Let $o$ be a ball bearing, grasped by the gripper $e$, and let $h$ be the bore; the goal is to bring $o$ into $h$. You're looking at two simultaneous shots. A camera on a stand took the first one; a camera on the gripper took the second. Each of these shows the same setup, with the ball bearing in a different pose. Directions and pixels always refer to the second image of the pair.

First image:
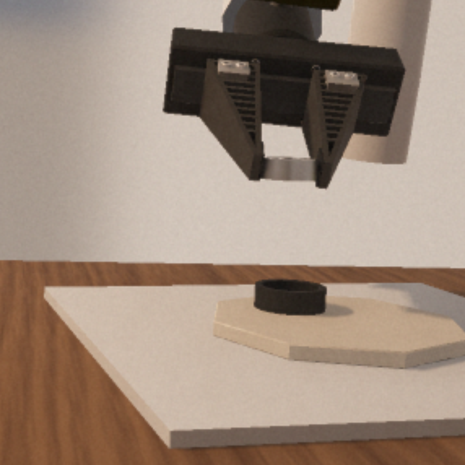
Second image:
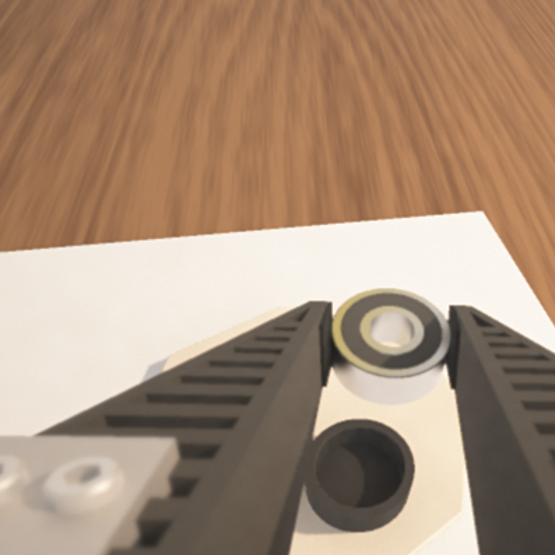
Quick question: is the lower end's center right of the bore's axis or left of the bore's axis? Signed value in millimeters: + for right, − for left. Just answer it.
4
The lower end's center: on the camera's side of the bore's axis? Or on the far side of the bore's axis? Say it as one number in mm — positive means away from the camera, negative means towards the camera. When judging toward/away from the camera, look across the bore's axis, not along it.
1
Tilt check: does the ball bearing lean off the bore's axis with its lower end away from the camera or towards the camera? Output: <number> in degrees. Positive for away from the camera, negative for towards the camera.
0

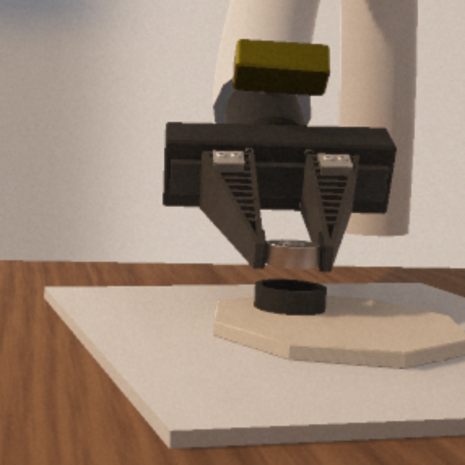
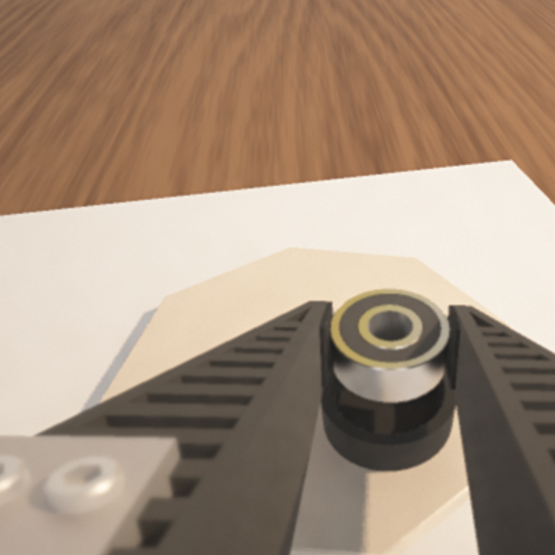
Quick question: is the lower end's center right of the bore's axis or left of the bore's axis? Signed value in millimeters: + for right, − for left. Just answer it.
0
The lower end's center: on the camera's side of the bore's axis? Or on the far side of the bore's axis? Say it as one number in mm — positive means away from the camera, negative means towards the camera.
0
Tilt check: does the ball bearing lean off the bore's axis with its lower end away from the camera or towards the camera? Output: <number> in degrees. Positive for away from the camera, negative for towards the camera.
0
